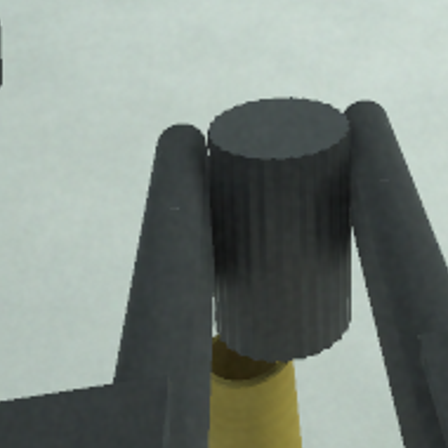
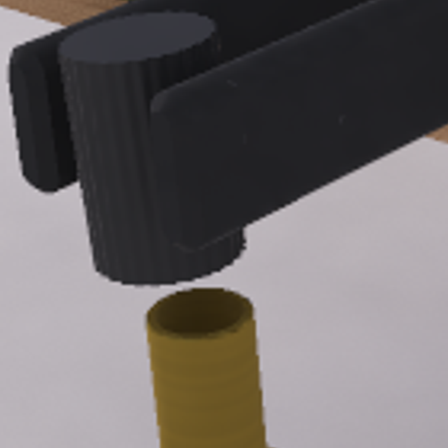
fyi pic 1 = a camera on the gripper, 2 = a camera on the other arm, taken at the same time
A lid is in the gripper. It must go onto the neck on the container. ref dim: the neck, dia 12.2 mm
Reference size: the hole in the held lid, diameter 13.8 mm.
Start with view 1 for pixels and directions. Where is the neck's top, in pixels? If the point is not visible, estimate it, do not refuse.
(244, 352)
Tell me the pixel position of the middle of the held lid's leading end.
(283, 315)
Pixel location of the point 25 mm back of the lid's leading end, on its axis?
(279, 131)
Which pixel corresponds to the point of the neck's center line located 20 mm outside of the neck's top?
(229, 210)
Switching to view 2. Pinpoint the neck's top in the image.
(199, 312)
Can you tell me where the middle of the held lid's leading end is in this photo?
(169, 253)
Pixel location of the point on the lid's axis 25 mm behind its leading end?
(137, 43)
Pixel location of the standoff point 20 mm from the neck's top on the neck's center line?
(182, 149)
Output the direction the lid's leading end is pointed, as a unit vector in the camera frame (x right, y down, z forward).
[0.16, 0.93, 0.34]
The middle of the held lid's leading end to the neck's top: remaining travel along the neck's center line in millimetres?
5 mm
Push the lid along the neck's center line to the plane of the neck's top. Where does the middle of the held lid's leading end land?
(174, 294)
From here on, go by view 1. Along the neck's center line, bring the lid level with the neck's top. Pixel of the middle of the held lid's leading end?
(287, 352)
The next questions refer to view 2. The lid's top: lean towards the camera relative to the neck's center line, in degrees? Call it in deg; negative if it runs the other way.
-3
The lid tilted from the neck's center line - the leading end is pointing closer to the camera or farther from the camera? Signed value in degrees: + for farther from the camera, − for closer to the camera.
-3
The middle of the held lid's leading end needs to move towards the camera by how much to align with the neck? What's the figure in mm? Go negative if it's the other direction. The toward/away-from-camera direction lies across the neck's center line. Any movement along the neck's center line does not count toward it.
5
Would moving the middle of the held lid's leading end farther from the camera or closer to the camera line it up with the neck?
Closer
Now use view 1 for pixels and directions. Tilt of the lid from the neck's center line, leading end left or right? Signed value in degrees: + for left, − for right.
4
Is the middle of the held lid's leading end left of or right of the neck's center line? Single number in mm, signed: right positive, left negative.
5
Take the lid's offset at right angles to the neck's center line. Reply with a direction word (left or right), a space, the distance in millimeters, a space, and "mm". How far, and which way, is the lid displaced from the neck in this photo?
right 5 mm
